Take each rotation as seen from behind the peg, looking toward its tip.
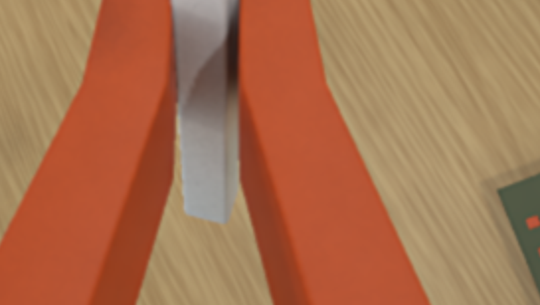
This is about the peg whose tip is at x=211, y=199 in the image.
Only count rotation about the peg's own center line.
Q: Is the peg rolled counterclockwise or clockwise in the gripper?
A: Clockwise
